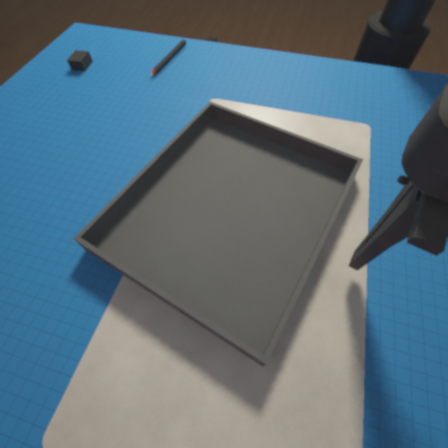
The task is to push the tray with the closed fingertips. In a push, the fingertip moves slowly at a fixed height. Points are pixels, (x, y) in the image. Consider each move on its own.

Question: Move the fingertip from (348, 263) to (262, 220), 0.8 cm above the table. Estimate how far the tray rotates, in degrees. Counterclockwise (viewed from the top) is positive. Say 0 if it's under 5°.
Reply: 0

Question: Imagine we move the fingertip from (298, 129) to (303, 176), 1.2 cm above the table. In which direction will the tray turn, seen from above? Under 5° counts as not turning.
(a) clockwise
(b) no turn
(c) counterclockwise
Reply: a

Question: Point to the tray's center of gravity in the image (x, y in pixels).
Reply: (230, 206)

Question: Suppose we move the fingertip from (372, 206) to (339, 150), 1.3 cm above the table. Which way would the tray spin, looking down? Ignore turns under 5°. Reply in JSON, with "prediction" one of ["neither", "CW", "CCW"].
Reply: {"prediction": "CCW"}

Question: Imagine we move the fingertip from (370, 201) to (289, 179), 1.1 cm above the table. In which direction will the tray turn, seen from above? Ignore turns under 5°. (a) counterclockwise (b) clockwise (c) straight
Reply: a

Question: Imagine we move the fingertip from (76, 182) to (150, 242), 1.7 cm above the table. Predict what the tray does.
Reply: It slides, and turns counterclockwise by about 15° (seen from above).

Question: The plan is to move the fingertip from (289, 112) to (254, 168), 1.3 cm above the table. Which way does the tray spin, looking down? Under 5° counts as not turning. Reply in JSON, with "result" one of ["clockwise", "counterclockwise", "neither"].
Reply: {"result": "neither"}

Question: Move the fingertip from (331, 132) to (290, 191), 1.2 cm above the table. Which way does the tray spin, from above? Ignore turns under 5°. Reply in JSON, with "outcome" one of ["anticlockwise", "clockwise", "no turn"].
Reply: {"outcome": "clockwise"}

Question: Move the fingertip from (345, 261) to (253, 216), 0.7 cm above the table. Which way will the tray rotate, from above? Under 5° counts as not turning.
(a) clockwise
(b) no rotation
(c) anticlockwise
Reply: b
